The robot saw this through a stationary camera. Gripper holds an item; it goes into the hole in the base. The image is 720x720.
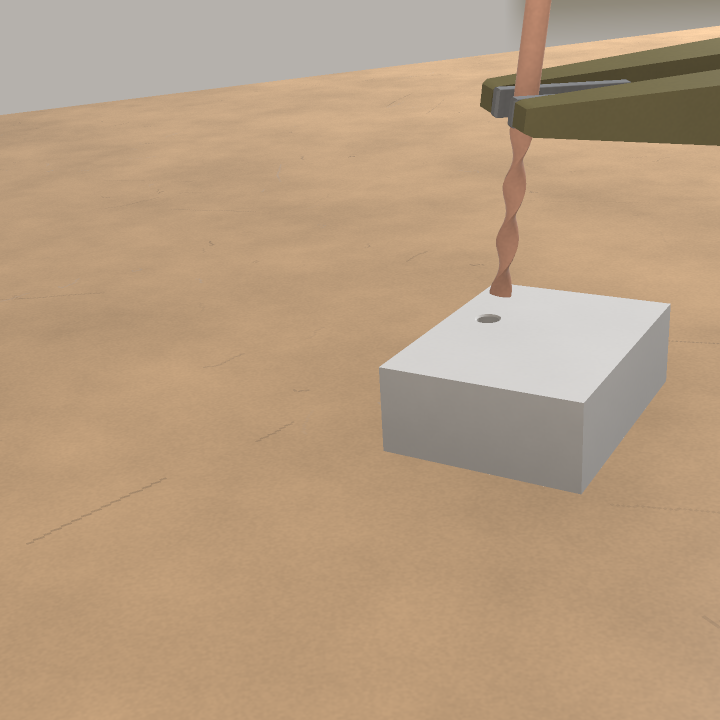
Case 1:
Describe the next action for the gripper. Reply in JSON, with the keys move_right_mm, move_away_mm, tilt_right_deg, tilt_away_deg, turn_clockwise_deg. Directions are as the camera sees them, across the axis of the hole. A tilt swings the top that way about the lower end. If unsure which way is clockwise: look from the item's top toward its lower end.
{"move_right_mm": -2.6, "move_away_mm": 2.5, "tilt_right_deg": -7, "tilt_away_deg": 7, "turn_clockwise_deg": 0}
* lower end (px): [500, 294]
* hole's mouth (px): [487, 318]
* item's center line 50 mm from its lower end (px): [531, 54]
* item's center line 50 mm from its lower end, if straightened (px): [498, 48]
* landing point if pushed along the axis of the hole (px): [500, 322]
